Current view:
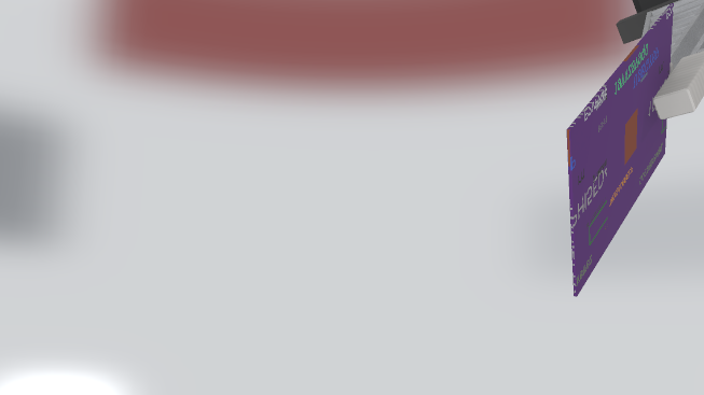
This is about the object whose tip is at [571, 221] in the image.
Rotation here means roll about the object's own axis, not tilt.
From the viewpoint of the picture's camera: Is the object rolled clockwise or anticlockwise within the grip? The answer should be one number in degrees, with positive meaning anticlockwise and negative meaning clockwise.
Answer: -19.7
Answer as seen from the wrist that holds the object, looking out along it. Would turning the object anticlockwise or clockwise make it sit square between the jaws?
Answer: clockwise
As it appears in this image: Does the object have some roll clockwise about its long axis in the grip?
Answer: yes
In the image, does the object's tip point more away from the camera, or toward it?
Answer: toward
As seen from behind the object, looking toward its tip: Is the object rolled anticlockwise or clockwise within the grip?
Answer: anticlockwise
